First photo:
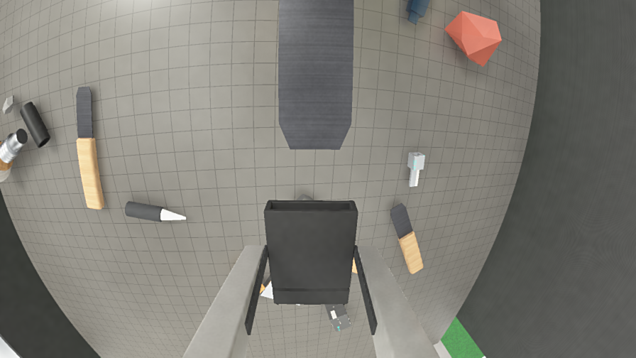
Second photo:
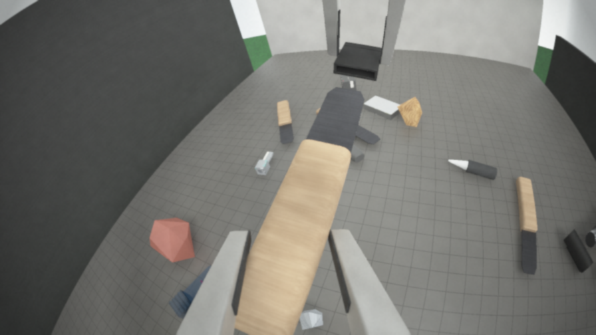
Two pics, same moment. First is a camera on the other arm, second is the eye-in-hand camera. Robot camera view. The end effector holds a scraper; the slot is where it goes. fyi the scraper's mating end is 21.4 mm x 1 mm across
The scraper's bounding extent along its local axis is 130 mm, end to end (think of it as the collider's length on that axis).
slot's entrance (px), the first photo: (310, 205)
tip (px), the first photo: (314, 149)
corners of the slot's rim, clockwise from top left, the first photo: (272, 201), (349, 202), (351, 208), (270, 208)
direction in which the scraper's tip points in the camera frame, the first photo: [-0.01, 0.94, 0.35]
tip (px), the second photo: (348, 89)
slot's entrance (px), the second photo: (355, 71)
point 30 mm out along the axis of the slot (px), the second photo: (346, 96)
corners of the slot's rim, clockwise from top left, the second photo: (336, 65), (375, 72), (374, 78), (335, 71)
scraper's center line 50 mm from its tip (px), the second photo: (327, 147)
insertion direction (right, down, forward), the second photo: [0.34, -0.74, 0.58]
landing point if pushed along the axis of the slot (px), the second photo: (353, 76)
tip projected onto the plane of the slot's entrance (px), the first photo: (314, 200)
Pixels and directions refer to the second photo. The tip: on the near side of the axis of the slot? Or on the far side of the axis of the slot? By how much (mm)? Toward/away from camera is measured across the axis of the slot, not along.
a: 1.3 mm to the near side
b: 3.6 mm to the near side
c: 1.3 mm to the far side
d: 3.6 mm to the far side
d
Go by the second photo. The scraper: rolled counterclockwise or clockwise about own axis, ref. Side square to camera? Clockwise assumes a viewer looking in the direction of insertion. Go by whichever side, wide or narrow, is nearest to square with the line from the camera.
counterclockwise
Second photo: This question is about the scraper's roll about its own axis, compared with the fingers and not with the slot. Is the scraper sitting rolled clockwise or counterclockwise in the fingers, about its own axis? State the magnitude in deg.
counterclockwise, 5°
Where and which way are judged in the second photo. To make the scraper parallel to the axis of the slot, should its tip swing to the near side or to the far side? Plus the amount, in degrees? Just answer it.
0°
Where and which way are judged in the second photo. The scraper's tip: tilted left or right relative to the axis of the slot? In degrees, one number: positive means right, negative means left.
0
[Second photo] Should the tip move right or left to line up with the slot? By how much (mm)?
right, 0.3 mm
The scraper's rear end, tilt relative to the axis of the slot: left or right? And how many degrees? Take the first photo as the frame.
0°
